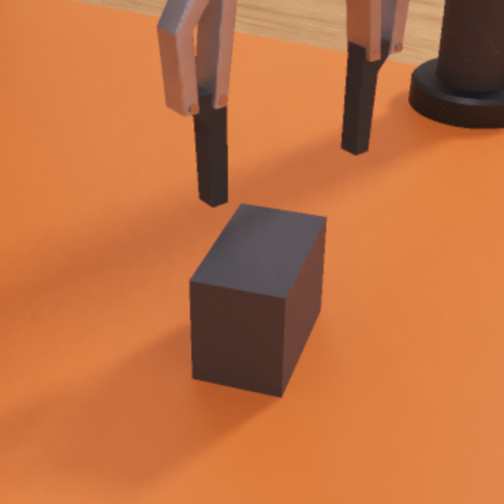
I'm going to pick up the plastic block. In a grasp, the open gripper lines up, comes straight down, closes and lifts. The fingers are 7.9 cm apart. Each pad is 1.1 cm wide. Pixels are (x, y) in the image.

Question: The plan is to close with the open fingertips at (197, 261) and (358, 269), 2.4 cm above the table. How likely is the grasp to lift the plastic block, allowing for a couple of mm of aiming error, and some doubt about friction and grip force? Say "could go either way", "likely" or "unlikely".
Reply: could go either way
